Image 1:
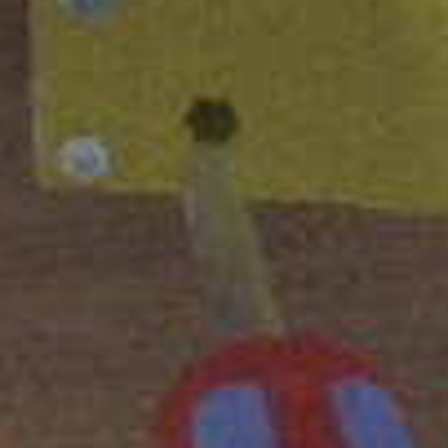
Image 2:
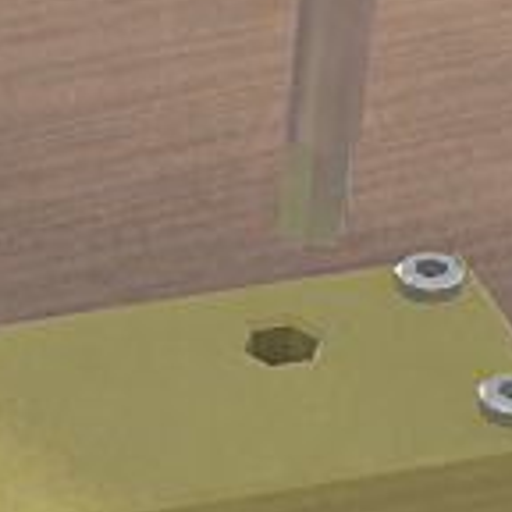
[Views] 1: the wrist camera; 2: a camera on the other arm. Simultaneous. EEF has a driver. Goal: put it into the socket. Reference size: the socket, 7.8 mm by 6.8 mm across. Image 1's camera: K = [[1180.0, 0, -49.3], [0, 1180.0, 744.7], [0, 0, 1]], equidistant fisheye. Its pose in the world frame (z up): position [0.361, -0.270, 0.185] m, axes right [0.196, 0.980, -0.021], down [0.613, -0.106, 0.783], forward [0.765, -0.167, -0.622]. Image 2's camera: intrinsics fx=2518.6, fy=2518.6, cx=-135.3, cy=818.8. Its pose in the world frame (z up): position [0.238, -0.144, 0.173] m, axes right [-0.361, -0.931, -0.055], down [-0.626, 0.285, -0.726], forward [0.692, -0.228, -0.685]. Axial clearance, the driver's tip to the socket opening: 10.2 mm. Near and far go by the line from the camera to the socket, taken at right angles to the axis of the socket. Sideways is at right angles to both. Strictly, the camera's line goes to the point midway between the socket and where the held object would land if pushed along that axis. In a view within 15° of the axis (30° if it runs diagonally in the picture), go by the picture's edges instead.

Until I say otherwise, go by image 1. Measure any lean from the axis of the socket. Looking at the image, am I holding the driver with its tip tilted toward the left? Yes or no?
No
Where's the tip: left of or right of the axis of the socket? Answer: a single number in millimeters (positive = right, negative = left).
-3.5
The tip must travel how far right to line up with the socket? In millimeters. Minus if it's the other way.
3.5
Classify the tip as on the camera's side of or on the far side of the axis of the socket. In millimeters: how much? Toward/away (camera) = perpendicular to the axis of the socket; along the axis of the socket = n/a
Far side, 0.5 mm
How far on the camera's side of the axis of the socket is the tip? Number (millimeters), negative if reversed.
-0.5
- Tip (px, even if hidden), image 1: [202, 166]
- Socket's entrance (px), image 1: [213, 124]
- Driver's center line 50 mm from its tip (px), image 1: [263, 388]
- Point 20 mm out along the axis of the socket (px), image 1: [241, 186]
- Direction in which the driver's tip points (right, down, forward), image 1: [0.06, -0.78, 0.62]
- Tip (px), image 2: [311, 231]
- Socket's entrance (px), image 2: [281, 339]
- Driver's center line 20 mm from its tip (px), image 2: [333, 32]
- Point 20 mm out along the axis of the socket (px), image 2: [294, 152]
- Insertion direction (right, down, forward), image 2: [0.05, 0.73, 0.69]
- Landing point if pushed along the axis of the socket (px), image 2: [304, 324]
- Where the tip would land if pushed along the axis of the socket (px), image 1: [190, 136]
